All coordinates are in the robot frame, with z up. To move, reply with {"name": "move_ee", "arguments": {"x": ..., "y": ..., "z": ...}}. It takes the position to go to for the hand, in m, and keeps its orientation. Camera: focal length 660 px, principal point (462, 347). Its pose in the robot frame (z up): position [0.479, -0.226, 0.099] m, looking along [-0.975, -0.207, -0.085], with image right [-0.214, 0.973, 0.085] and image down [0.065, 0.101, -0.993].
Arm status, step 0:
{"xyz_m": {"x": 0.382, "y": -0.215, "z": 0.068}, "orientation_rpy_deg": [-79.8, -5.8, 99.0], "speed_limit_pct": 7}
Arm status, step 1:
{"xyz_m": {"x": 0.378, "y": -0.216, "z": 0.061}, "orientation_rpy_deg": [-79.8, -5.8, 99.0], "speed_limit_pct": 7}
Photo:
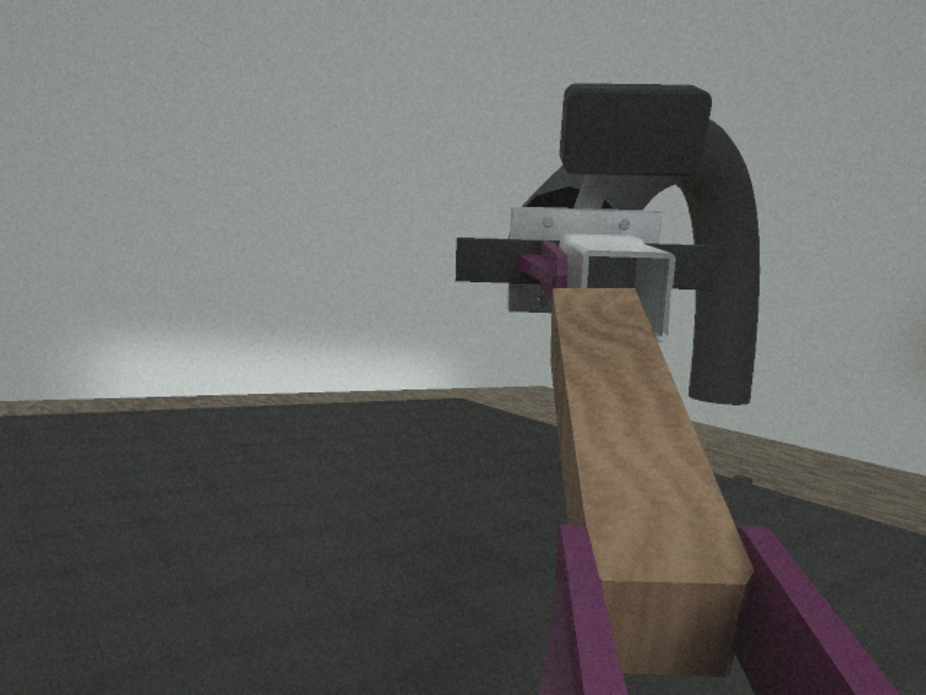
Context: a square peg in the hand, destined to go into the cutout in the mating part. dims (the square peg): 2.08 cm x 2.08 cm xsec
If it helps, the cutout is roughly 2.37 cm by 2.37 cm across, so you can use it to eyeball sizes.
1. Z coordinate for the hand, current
0.061 m

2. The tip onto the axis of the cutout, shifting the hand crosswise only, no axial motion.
{"name": "move_ee", "arguments": {"x": 0.376, "y": -0.203, "z": 0.065}}

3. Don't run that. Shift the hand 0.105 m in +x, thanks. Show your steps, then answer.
Now at {"x": 0.378, "y": -0.216, "z": 0.061}
Move by {"x": 0.105, "y": 0.000, "z": 0.000}
x: 0.378 + 0.105 = 0.483
y: -0.216 + 0.000 = -0.216
z: 0.061 + 0.000 = 0.061
Answer: {"name": "move_ee", "arguments": {"x": 0.483, "y": -0.216, "z": 0.061}}

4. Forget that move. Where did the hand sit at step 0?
{"x": 0.382, "y": -0.215, "z": 0.068}

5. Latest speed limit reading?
7%
